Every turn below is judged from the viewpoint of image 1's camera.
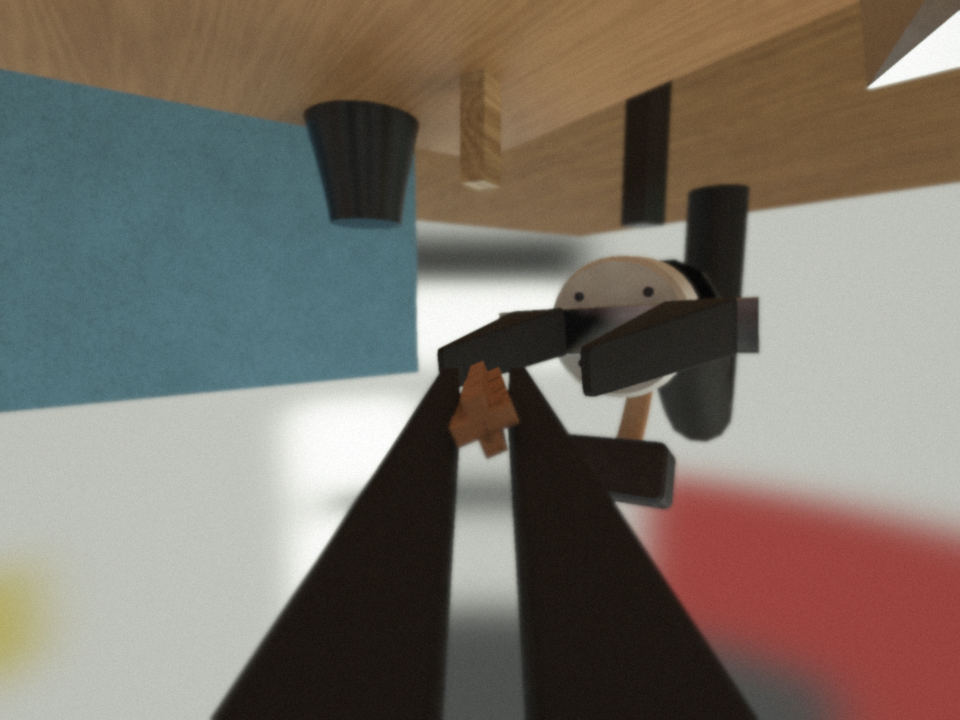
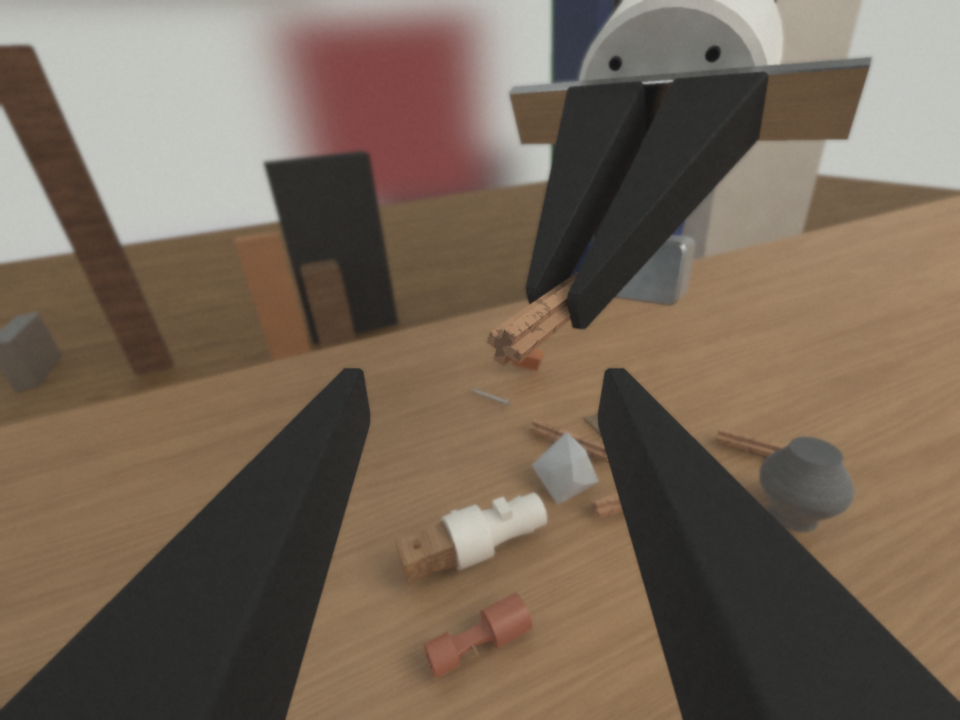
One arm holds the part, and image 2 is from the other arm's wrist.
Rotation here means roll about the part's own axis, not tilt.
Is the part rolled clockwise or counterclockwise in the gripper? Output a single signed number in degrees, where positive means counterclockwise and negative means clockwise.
23

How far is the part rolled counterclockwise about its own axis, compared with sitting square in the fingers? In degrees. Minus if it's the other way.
23
